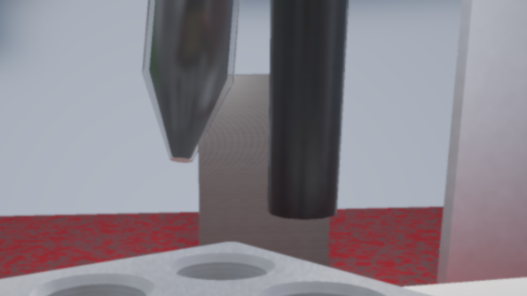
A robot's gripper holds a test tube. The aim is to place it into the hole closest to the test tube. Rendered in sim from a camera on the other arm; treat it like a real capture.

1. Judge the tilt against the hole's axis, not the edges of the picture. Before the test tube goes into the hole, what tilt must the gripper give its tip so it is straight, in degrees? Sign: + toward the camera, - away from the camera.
-16.3°

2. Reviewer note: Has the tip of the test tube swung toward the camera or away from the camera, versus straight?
The tip has swung 16.3° toward the camera.

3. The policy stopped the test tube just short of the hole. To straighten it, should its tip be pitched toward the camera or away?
Its tip should be pitched away from the camera.

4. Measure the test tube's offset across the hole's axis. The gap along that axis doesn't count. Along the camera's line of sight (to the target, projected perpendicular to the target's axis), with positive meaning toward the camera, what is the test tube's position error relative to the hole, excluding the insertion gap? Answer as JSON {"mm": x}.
{"mm": 1.5}

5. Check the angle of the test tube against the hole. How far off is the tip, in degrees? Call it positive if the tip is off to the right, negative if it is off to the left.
-5.3°

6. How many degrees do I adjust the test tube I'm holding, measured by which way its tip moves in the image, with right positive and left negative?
5.3°

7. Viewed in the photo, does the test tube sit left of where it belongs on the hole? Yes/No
Yes

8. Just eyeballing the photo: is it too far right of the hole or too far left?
It's too far left.
